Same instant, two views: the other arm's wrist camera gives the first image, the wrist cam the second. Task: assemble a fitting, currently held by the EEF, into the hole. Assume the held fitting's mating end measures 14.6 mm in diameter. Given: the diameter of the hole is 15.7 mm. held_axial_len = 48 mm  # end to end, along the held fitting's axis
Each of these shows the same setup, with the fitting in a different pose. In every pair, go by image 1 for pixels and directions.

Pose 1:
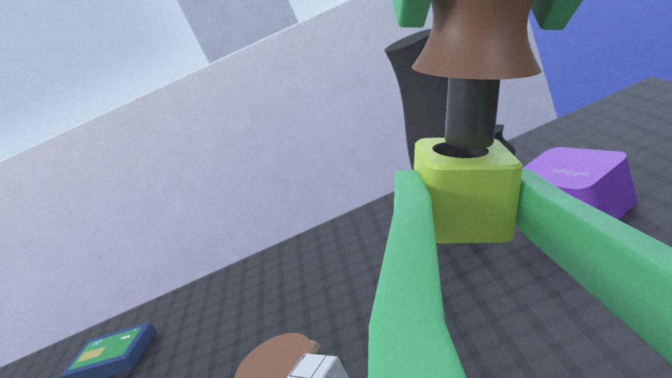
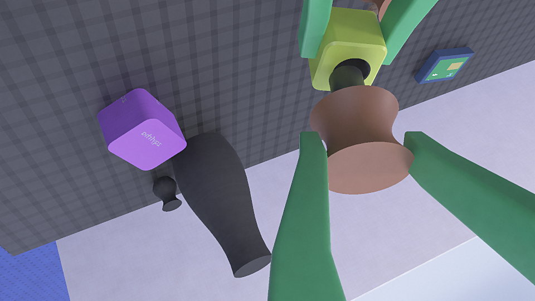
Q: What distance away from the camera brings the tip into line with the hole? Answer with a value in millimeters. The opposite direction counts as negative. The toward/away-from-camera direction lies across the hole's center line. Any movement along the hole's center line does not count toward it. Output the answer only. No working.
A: -1.8
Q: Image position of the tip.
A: (468,142)
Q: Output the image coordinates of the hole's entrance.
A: (460,149)
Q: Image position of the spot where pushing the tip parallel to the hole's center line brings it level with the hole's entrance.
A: (468,148)

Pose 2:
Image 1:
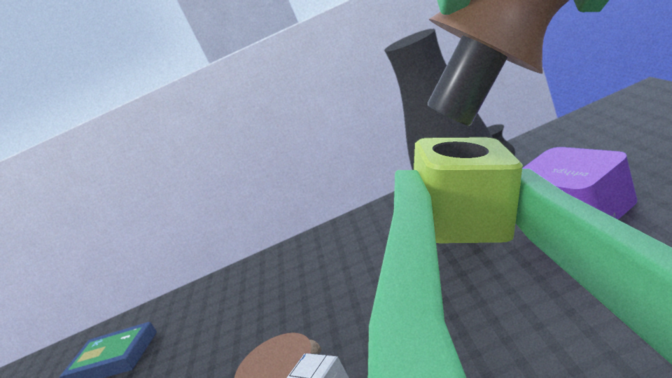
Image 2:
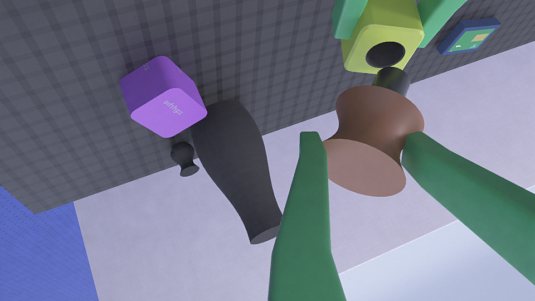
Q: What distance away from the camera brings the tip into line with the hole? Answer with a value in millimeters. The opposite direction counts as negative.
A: -2.5
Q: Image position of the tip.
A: (448,115)
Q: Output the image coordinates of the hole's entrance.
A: (460,149)
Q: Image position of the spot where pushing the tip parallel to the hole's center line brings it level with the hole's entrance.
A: (446,146)
